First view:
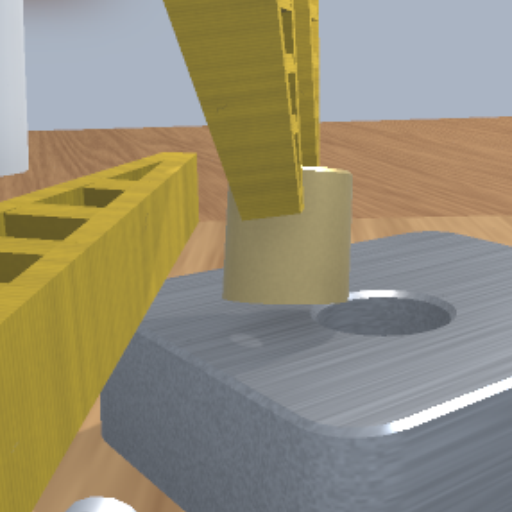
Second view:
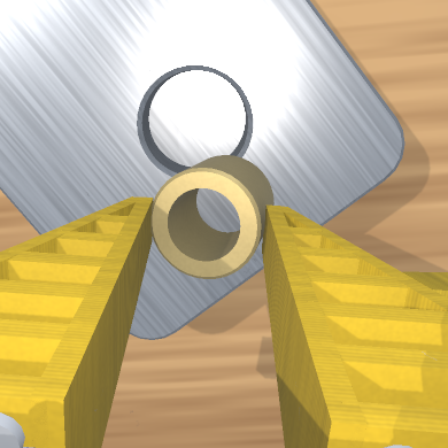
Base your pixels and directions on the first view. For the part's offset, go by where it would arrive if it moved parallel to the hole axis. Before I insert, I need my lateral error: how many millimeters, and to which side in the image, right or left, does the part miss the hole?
19.8 mm, left
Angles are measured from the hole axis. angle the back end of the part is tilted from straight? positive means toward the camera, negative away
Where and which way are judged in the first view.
-12°
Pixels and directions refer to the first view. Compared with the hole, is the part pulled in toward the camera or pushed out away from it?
Pulled in
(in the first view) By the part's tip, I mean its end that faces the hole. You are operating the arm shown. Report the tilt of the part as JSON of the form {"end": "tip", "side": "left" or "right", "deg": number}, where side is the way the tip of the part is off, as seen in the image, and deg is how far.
{"end": "tip", "side": "left", "deg": 2}
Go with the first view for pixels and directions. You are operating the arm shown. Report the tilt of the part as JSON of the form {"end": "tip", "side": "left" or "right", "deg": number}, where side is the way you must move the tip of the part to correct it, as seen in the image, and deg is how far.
{"end": "tip", "side": "right", "deg": 2}
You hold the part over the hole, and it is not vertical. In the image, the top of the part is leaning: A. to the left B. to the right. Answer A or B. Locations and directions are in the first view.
B
